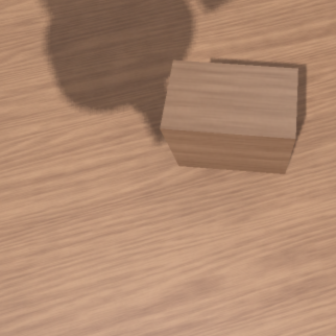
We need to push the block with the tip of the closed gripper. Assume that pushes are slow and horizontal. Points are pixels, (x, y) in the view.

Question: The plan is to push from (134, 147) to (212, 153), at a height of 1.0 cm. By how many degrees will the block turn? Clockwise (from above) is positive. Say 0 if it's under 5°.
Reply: -21
